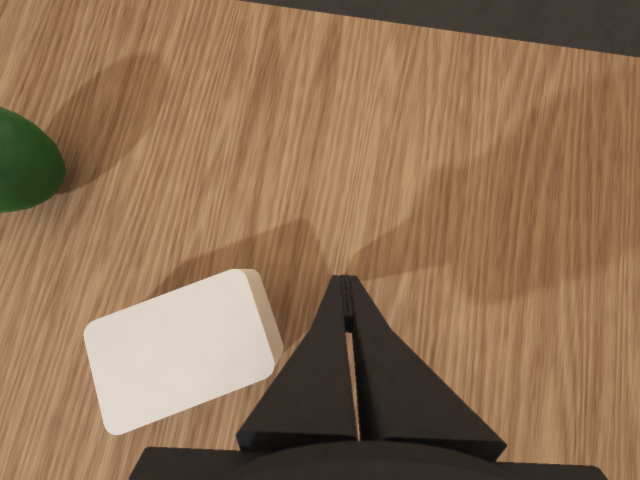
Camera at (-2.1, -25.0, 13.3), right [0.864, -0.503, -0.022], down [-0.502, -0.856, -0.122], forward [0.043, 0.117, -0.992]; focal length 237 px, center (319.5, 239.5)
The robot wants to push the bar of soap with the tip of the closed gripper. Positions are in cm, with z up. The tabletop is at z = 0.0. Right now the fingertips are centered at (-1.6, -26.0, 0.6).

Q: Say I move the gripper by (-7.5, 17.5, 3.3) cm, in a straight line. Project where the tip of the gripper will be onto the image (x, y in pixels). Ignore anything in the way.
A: (15, 37)

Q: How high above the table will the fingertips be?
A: 3.9 cm

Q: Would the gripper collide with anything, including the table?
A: No.
